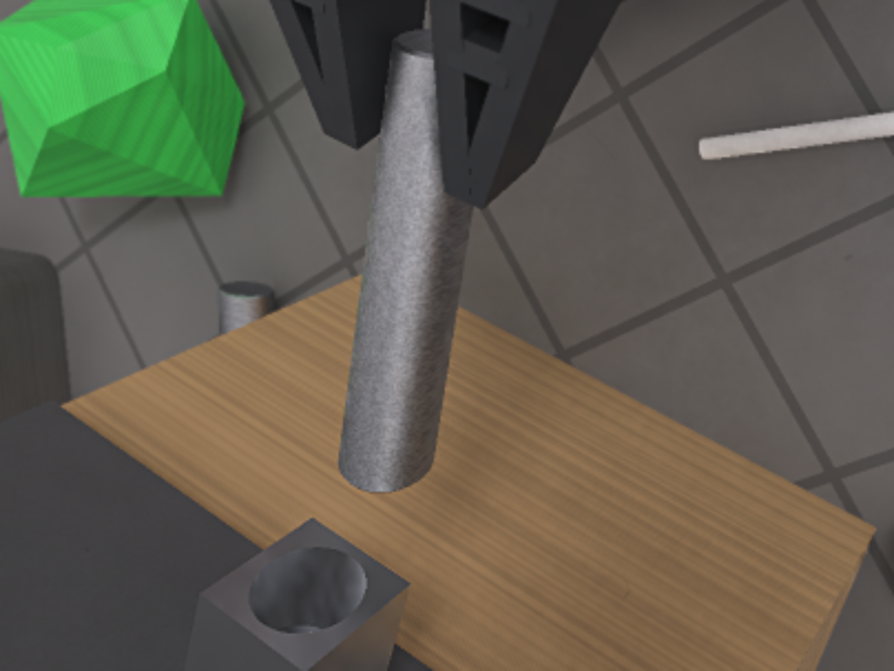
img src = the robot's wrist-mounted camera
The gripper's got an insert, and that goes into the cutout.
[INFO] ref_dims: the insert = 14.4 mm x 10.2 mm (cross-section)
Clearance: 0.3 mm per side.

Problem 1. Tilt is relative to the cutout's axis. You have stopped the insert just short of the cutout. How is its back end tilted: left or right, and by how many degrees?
Left, 5°
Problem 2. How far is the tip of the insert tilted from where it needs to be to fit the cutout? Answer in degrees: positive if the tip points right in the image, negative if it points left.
+5°
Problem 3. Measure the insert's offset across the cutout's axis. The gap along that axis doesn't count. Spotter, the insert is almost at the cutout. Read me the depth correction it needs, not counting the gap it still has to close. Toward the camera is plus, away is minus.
+10.8 mm
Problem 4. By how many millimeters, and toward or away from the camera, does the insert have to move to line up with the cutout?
10.8 mm toward the camera.
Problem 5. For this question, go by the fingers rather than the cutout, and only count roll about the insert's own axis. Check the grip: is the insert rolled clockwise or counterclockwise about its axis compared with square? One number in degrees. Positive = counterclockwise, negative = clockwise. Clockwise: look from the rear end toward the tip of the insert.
13
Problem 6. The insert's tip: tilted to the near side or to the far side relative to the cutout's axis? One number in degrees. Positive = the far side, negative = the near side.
-3
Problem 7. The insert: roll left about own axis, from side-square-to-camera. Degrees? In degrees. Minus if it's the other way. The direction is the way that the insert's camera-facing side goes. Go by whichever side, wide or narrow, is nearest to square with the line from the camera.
19
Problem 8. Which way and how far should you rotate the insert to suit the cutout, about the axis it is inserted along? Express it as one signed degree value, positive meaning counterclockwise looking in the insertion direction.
-13°
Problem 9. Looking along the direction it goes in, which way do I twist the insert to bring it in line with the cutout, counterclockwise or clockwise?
Twist it 13° clockwise.
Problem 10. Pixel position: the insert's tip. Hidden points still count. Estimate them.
[386, 461]
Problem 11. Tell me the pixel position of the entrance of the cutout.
[308, 588]
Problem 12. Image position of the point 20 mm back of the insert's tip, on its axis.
[409, 298]
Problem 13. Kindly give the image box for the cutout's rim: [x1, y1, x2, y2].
[248, 547, 366, 633]
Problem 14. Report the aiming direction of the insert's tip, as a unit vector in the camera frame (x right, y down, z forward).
[-0.14, 0.95, 0.28]
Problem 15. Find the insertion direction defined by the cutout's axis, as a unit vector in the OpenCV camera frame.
[-0.22, 0.91, 0.34]
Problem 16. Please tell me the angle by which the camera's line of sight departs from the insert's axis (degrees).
59
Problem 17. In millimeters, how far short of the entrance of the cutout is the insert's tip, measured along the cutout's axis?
10.4 mm
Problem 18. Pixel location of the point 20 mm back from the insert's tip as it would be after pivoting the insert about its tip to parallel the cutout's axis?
[425, 306]
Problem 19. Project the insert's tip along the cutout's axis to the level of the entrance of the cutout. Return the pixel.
[367, 535]
